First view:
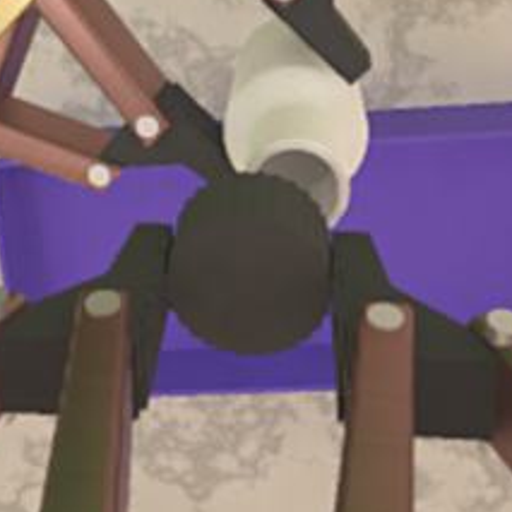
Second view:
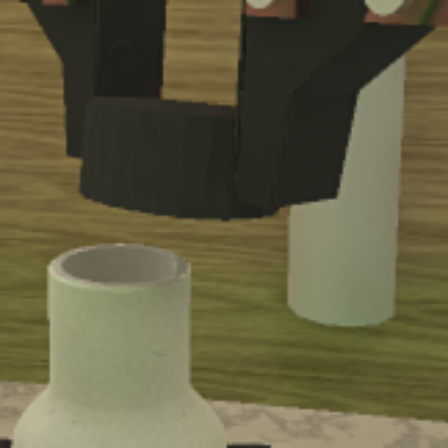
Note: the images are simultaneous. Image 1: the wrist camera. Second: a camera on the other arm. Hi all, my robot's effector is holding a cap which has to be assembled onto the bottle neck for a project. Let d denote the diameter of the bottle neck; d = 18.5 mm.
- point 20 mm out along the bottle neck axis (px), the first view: (295, 254)
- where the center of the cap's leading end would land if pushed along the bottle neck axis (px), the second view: (177, 270)
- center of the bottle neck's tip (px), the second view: (119, 264)
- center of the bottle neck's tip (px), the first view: (295, 190)
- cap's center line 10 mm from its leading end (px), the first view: (249, 280)
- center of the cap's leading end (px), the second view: (178, 199)
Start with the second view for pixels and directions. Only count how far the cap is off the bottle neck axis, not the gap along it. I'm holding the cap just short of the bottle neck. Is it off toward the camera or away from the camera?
It's off toward the camera.
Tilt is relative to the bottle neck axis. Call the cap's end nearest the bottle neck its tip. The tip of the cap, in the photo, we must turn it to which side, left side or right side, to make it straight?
right
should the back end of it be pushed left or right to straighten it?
left
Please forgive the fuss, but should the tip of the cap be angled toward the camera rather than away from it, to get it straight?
No
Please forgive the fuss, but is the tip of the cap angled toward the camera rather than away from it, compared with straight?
Yes
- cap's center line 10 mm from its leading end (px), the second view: (185, 120)
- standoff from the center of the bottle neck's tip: 9.3 mm
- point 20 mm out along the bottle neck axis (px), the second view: (119, 112)
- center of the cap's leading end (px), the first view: (252, 238)
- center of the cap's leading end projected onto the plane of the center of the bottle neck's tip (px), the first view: (255, 209)
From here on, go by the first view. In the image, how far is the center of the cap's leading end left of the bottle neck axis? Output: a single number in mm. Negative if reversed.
6.7
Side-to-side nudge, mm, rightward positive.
6.7 mm
